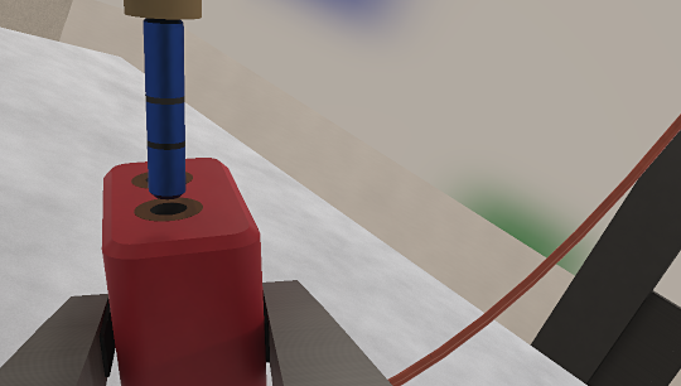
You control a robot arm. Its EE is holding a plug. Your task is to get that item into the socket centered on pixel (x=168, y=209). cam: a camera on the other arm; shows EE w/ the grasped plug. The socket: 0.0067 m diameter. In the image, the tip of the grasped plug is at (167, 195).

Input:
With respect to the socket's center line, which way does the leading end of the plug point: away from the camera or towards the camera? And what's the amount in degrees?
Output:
Towards, 1°

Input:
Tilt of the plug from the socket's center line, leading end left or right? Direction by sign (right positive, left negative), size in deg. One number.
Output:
-4

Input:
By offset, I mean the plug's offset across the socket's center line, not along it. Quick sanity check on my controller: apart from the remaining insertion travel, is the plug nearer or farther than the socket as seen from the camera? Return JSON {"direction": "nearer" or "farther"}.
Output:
{"direction": "nearer"}

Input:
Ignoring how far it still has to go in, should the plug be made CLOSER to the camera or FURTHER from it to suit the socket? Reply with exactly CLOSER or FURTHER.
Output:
FURTHER

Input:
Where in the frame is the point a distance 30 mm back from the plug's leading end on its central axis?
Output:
(163, 15)

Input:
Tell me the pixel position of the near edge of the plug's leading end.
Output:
(167, 199)

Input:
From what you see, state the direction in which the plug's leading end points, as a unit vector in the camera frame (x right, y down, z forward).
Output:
[-0.06, 0.92, 0.38]

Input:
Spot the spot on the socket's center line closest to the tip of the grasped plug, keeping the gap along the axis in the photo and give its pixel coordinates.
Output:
(166, 184)

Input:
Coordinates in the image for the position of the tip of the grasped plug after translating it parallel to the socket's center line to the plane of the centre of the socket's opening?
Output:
(170, 221)
